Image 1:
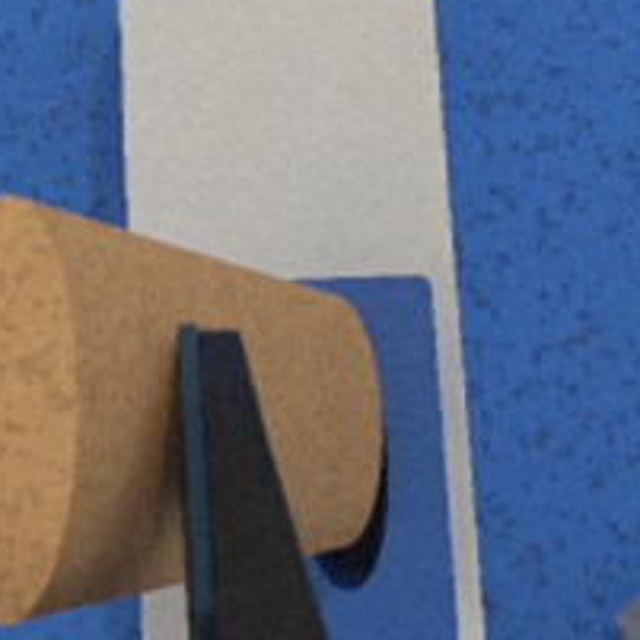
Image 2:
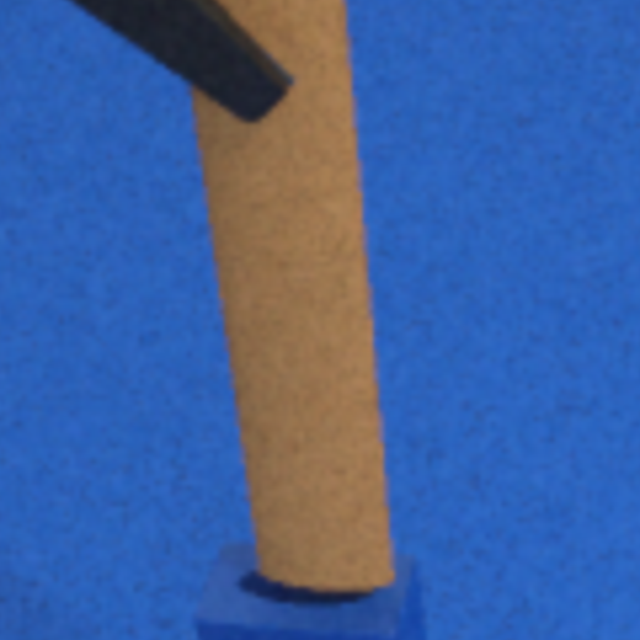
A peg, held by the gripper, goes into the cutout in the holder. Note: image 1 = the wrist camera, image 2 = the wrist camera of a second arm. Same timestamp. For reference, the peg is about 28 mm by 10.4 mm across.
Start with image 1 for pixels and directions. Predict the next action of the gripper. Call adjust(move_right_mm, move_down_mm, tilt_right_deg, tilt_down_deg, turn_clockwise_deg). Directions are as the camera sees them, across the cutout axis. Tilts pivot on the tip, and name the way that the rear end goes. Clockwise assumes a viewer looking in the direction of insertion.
adjust(0.3, 4.7, 10, -1, -2)
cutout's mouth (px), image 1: [341, 461]
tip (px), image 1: [337, 419]
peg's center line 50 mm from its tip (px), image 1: [243, 414]
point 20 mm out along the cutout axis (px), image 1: [339, 460]
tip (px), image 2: [326, 574]
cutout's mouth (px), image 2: [306, 585]
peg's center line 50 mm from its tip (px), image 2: [300, 345]
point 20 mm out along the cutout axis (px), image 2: [292, 511]
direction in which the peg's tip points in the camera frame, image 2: [0.02, 0.80, 0.61]
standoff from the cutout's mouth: 3.5 mm
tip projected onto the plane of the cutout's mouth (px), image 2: [328, 587]
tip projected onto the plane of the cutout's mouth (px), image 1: [337, 419]

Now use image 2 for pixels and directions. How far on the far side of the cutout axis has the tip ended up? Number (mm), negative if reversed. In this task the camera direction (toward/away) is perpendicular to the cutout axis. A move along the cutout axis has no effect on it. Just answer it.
-1.5

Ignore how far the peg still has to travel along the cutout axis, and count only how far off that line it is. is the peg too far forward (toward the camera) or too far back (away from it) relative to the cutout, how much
too far forward, 1.5 mm

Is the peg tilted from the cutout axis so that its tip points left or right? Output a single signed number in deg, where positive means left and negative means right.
2.9

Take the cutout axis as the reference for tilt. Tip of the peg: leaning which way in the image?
Left
